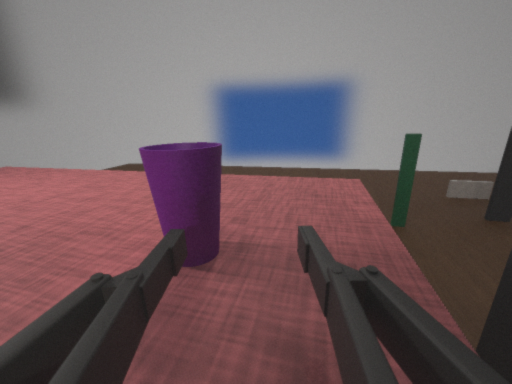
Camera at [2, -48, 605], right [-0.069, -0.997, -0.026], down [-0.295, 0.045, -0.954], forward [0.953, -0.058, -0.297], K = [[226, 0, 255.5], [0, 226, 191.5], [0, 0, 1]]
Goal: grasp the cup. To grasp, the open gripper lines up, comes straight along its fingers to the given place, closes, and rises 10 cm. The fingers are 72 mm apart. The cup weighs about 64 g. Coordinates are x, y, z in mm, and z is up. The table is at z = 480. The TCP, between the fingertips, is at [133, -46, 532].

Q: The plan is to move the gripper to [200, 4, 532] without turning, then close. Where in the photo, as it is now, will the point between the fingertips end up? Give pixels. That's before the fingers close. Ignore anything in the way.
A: [187, 207]

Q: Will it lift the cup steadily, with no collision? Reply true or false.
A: true
